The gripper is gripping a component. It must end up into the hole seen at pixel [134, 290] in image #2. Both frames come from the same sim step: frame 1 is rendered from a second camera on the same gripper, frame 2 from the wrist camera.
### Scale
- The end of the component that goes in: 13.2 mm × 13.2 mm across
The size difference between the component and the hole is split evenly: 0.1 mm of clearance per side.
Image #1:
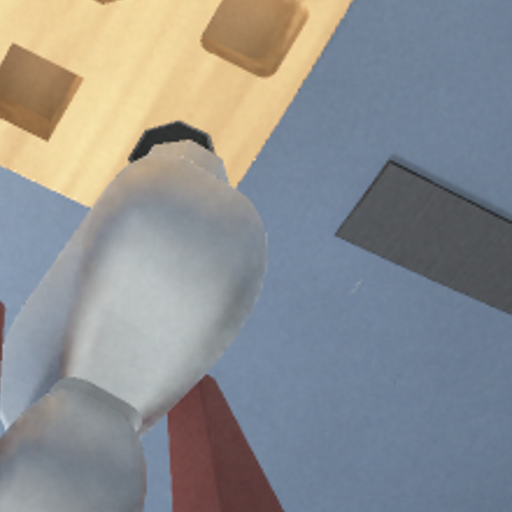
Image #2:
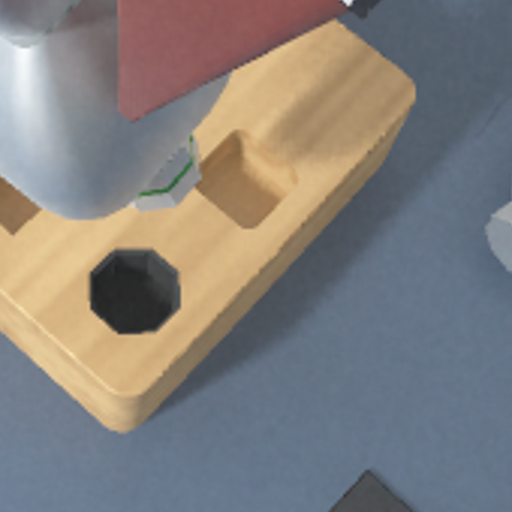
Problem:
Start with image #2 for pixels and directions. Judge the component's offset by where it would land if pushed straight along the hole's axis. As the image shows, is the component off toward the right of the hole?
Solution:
Yes

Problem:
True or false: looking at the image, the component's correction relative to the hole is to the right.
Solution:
False

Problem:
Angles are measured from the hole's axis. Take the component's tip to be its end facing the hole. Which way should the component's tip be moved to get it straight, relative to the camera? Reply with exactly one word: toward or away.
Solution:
toward

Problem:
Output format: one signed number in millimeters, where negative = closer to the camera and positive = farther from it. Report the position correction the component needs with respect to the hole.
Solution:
-9.8

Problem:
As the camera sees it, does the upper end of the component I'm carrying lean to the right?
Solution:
No
